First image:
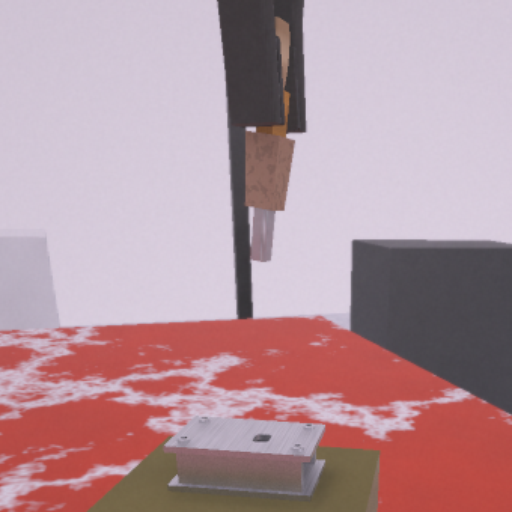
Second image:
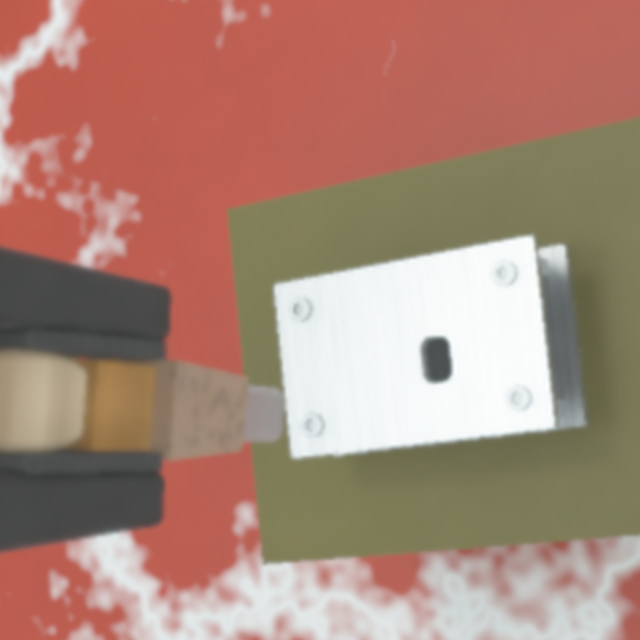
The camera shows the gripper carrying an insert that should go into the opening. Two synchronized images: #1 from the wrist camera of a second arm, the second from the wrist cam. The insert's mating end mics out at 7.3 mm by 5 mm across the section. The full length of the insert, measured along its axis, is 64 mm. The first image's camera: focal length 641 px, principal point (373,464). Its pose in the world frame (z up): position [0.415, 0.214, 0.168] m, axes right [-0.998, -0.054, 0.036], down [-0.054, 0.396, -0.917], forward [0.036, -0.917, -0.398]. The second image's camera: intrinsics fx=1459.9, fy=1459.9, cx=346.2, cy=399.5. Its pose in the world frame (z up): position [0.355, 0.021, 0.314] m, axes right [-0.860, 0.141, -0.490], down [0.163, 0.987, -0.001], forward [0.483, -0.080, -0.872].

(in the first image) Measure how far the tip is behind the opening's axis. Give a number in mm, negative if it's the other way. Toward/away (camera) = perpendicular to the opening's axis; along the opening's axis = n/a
-11
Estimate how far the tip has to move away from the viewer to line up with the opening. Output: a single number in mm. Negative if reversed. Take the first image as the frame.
11
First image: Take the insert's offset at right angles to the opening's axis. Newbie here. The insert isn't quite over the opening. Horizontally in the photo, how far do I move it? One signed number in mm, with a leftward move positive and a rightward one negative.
+2 mm
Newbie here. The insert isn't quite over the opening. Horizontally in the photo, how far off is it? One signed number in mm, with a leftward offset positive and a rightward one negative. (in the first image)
-2 mm
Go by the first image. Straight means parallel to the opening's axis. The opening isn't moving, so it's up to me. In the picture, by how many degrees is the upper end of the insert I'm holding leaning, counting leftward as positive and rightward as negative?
-7°
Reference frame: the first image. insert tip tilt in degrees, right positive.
-7
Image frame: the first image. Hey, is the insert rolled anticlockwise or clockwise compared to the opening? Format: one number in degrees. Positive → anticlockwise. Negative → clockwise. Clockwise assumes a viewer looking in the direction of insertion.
-11
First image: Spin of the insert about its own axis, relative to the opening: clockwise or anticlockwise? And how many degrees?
Clockwise, 11°
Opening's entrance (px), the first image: (262,437)
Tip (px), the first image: (260,260)
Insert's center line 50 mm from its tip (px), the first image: (275,78)
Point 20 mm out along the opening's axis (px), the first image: (260,385)
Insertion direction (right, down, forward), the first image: [-0.04, 0.92, 0.40]
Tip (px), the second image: (267,414)
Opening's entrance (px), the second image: (435,359)
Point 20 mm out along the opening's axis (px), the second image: (382,356)
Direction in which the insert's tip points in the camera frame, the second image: [0.39, 0.03, 0.92]
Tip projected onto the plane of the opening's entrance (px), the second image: (463,411)
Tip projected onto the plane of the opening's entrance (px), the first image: (266,448)
